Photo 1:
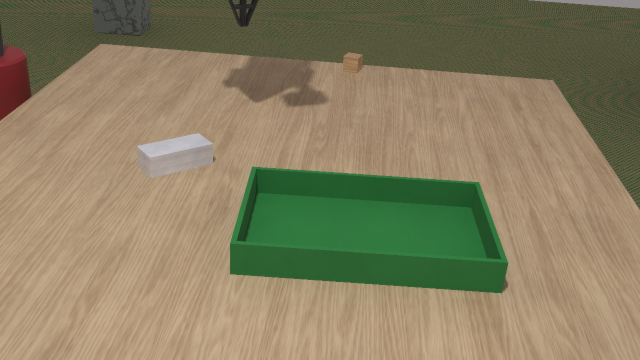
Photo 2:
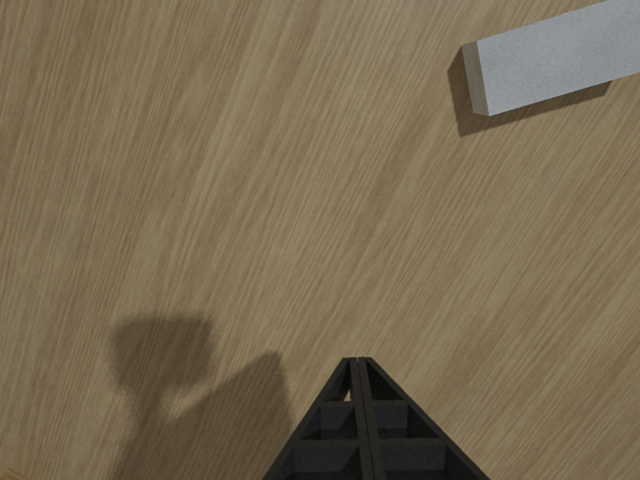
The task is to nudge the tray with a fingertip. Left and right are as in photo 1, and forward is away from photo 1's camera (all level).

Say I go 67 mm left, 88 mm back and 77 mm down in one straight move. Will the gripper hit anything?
No.
